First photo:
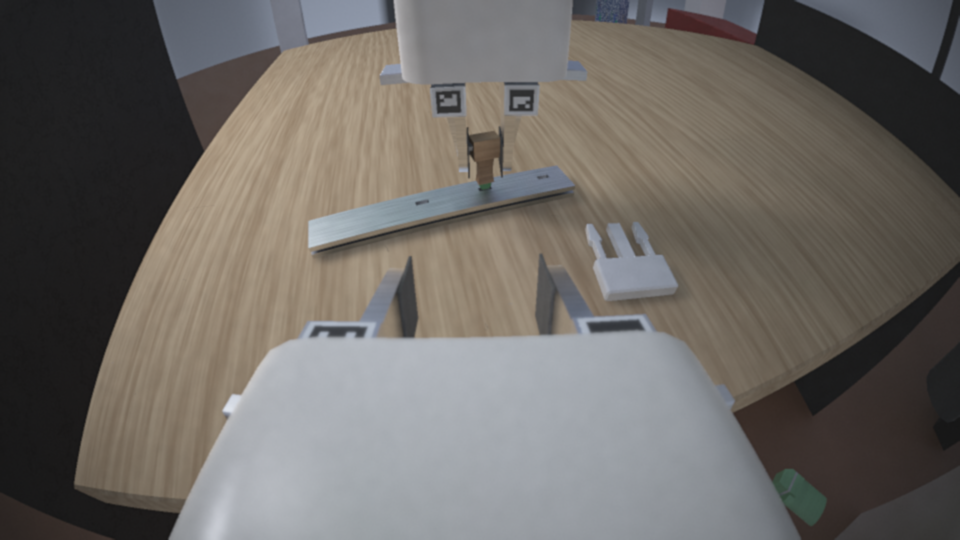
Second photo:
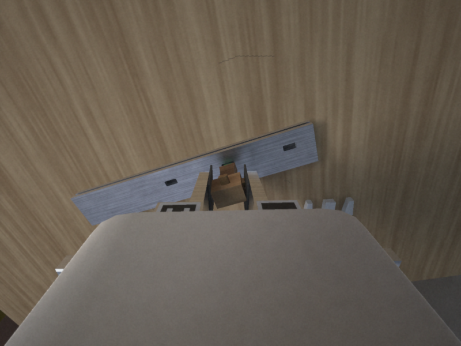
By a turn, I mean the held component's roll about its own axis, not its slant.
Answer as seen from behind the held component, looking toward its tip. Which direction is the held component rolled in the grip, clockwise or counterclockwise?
counterclockwise
